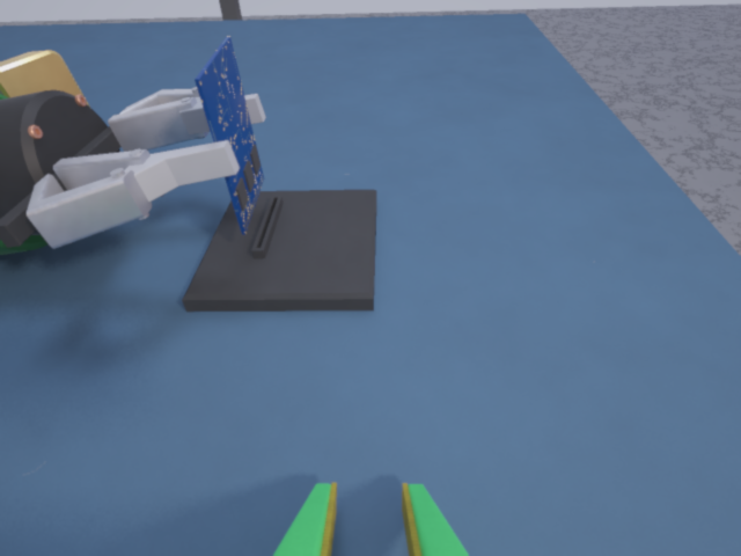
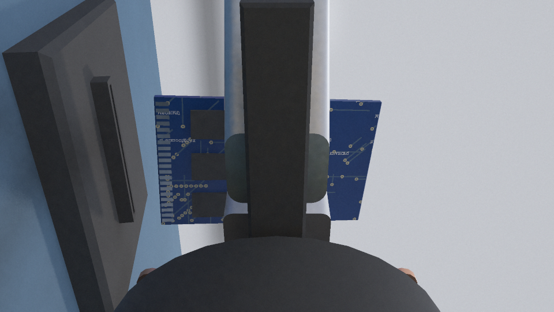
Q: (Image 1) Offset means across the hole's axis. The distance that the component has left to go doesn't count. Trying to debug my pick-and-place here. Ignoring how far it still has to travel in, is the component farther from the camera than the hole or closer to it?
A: Closer
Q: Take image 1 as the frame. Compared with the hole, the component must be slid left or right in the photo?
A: Right
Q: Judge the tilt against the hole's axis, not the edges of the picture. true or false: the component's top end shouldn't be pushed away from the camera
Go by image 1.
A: false
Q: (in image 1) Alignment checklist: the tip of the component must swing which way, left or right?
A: left
